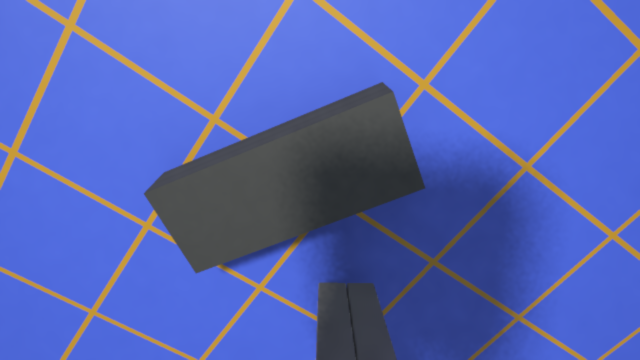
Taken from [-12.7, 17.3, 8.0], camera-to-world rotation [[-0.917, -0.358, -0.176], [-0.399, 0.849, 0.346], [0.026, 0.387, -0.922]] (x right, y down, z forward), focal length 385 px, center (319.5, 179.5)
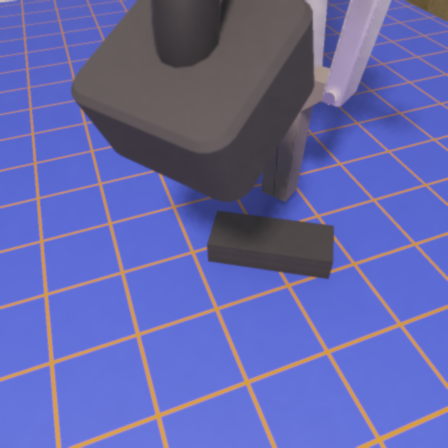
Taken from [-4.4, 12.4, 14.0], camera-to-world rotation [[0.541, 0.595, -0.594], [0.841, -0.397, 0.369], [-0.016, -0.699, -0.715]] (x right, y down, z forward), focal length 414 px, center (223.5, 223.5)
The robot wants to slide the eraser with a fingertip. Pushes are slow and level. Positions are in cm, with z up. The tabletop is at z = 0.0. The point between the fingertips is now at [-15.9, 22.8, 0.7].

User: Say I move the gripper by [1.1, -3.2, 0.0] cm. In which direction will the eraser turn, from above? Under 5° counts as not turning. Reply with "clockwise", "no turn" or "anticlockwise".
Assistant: anticlockwise
